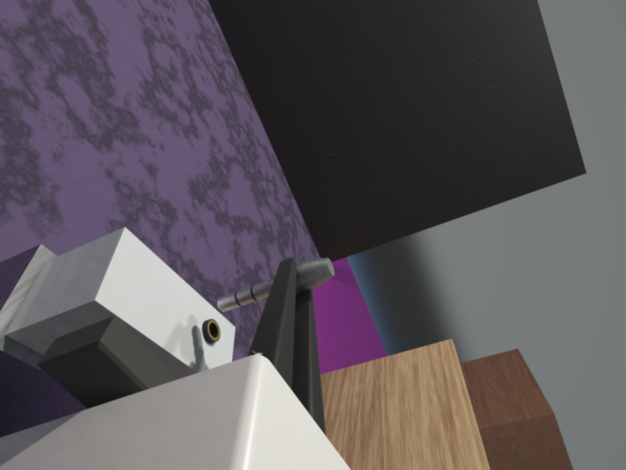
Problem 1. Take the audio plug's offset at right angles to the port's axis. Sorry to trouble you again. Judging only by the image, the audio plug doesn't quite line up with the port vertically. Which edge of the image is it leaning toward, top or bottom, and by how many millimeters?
Top, 9 mm

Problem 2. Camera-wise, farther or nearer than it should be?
Nearer

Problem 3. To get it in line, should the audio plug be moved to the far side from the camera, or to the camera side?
To the far side from the camera, 7 mm.
